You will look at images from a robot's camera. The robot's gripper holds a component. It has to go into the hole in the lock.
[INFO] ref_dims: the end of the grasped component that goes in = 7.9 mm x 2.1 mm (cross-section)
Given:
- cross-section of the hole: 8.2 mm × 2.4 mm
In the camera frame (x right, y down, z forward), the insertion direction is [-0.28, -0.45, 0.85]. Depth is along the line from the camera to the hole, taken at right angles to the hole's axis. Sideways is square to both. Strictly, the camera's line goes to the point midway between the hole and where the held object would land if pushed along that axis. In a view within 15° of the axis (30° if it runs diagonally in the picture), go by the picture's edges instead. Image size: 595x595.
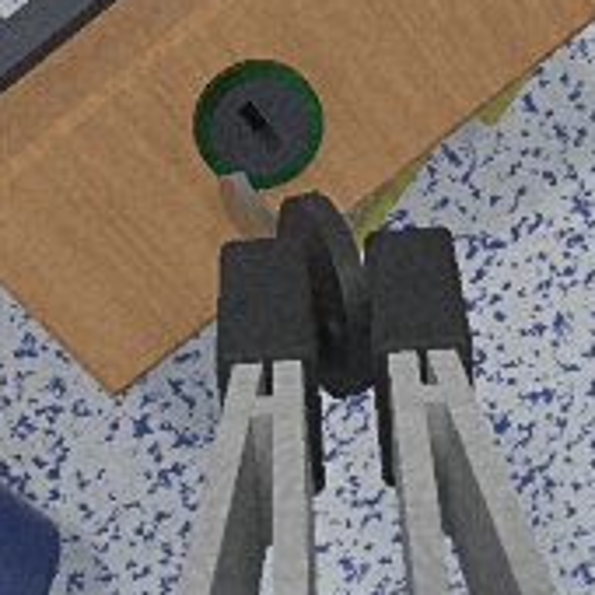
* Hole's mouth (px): [260, 128]
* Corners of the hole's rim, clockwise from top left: [236, 111], [249, 100], [284, 144], [271, 154]
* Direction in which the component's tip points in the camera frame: [-0.39, -0.45, 0.81]
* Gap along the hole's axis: 0.71 cm
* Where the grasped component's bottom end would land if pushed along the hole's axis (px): [216, 166]

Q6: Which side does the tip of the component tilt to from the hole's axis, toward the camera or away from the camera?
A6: Toward

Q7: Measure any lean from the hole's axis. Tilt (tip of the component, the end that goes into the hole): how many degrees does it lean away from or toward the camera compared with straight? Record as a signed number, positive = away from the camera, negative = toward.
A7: -4°

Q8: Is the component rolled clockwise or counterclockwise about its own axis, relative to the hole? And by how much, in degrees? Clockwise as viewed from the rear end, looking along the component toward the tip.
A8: 31° clockwise

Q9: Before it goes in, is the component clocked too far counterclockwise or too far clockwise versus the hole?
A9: clockwise

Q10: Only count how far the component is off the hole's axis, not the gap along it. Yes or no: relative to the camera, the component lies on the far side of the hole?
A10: Yes

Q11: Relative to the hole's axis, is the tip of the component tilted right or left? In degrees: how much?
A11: 5° left

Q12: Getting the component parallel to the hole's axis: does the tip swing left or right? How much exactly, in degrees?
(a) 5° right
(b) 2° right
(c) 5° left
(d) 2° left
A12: a
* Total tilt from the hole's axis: 7°
